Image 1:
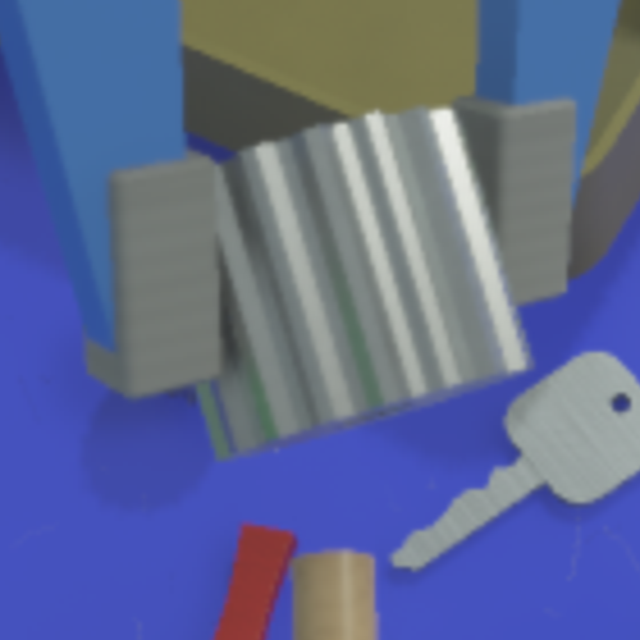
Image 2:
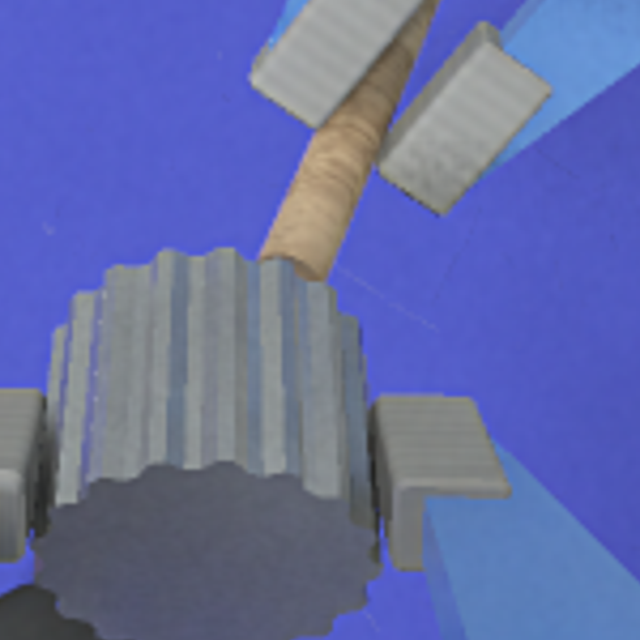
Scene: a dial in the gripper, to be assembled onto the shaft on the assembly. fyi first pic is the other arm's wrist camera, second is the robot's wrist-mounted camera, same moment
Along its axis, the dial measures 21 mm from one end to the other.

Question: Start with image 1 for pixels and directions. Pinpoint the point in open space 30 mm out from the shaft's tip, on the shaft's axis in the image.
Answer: (322,209)
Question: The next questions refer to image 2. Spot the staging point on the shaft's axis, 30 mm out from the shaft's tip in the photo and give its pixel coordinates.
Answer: (169,554)
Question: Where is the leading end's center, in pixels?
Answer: (208,356)
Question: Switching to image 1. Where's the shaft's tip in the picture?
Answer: (332,559)
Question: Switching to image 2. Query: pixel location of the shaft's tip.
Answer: (288,279)
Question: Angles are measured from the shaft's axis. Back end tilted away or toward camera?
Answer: toward
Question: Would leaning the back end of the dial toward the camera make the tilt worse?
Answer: Yes
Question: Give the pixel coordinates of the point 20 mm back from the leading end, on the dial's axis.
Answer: (205,555)
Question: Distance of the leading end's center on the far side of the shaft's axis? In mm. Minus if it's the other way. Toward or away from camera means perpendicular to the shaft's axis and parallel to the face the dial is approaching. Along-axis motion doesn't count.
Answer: -1
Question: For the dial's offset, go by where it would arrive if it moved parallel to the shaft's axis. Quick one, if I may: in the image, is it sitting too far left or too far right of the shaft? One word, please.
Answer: left
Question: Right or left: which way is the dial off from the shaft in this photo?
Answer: It's off to the left.
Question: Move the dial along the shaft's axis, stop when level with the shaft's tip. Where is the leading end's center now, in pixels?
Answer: (253,256)
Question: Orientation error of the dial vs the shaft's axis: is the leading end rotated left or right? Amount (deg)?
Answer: left, 18°
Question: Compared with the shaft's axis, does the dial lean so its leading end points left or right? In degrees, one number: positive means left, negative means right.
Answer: 18
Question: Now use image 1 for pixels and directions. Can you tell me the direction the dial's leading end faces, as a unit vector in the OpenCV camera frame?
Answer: [0.29, 0.96, 0.00]
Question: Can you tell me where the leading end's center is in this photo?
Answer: (374,415)
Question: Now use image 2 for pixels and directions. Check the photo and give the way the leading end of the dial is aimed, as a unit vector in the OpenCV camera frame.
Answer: [0.03, -0.68, 0.73]
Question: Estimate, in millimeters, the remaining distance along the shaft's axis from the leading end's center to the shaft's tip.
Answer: 12 mm
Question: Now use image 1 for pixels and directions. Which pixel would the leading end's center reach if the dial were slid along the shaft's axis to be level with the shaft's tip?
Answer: (379,558)
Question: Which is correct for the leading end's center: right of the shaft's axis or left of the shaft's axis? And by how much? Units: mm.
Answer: right, 4 mm
